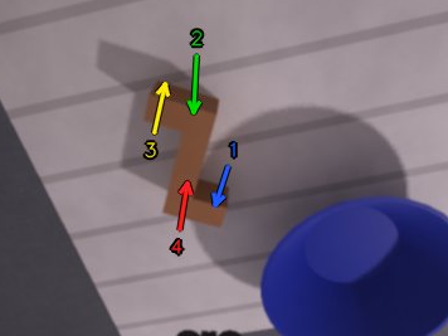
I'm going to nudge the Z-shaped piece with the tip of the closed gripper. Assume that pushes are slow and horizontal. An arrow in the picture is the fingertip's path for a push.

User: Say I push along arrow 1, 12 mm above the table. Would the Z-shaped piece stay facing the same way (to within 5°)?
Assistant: No.
